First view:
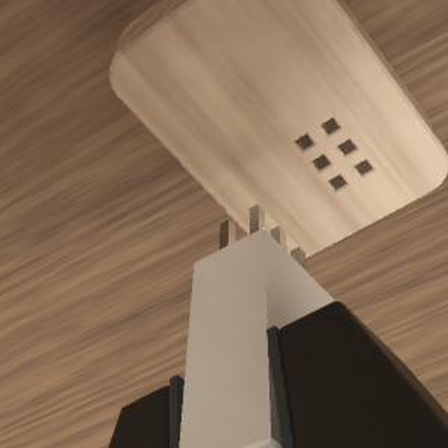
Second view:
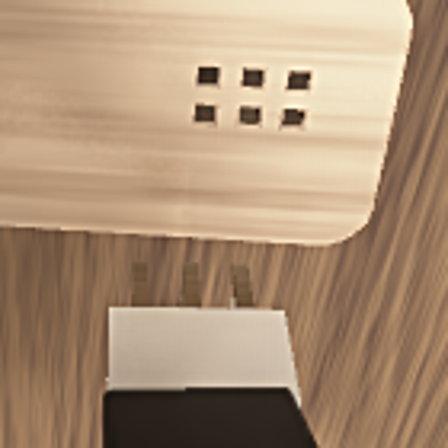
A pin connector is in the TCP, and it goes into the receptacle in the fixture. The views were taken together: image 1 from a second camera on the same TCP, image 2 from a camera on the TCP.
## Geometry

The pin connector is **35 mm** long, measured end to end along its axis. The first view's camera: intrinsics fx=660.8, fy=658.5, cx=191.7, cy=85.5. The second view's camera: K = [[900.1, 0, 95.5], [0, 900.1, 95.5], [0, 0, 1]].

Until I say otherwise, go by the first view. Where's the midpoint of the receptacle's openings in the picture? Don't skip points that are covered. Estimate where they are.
[334, 156]
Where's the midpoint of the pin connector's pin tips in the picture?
[263, 238]
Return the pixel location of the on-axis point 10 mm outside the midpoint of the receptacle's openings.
[344, 192]
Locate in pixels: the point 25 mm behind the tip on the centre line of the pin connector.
[268, 402]
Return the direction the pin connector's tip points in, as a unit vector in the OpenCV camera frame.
[0.06, -0.54, 0.84]
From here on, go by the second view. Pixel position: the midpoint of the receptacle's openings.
[251, 98]
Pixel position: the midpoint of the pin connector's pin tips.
[188, 284]
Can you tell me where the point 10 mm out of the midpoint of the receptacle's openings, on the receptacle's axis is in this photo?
[256, 149]
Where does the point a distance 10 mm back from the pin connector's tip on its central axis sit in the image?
[194, 365]
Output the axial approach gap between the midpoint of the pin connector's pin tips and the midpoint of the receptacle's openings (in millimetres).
19 mm
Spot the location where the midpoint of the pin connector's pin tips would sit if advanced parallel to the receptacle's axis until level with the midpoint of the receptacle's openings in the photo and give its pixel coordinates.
[187, 172]
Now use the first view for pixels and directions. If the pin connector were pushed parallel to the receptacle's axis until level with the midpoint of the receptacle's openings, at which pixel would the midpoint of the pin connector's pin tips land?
[257, 162]
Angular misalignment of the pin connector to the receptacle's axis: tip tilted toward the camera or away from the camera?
Toward
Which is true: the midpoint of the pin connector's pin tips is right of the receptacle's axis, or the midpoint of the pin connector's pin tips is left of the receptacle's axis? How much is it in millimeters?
Left, 13 mm
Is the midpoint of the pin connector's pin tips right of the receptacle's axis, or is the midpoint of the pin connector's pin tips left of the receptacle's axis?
Left
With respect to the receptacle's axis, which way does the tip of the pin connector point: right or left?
Right
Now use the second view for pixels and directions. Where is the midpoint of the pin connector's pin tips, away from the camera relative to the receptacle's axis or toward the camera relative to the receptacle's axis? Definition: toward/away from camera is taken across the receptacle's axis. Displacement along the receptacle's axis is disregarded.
Away
